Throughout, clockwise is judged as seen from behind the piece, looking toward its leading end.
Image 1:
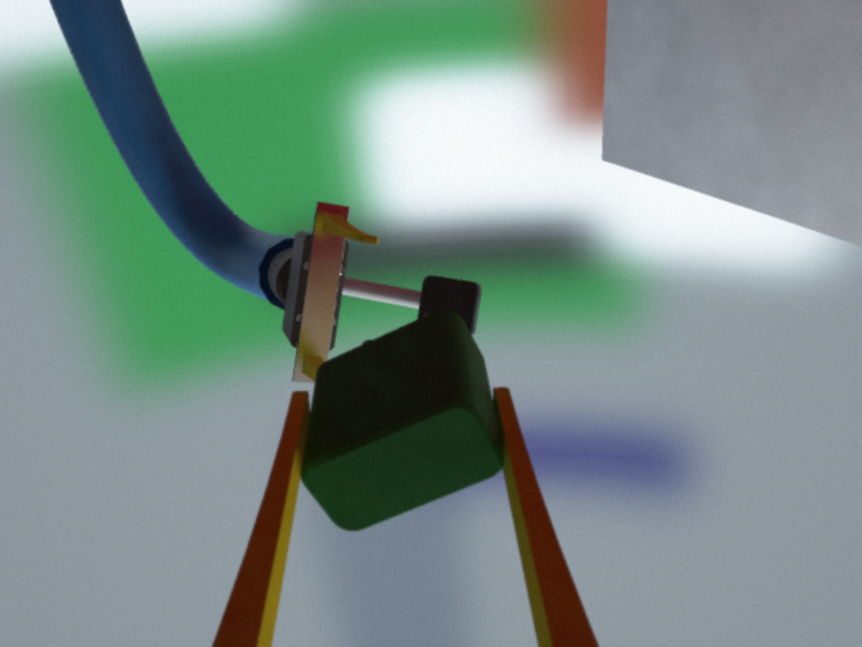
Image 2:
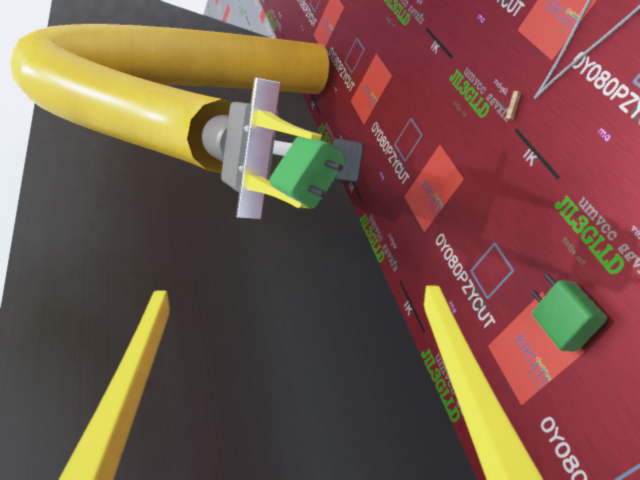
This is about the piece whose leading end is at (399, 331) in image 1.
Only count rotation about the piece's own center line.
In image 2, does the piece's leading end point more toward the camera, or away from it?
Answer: Toward
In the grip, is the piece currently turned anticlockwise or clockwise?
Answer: Anticlockwise
